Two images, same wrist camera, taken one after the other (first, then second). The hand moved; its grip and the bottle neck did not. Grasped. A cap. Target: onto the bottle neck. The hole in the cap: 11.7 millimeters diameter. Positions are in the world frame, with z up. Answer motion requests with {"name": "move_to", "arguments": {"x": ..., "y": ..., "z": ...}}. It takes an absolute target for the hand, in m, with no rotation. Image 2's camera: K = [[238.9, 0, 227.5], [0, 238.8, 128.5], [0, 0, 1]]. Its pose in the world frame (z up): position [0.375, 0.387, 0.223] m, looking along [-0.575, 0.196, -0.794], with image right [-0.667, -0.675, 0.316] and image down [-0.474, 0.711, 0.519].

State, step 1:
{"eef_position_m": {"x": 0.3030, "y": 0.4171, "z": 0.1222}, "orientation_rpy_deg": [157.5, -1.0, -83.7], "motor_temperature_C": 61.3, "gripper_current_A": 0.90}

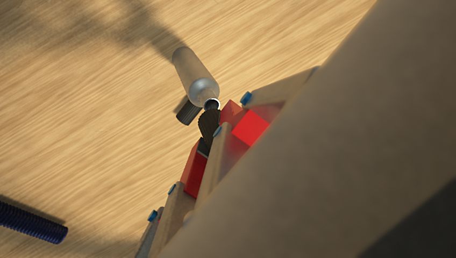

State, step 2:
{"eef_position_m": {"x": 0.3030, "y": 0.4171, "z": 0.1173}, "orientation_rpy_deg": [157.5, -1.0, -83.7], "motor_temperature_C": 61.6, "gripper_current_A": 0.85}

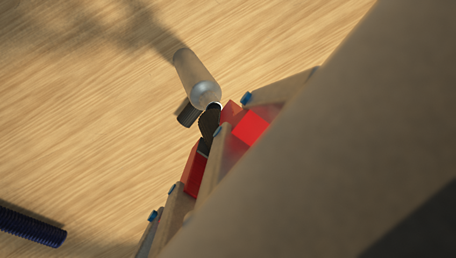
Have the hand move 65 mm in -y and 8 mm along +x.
{"name": "move_to", "arguments": {"x": 0.3110, "y": 0.3521, "z": 0.1173}}

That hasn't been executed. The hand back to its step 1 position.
{"name": "move_to", "arguments": {"x": 0.3030, "y": 0.4171, "z": 0.1222}}
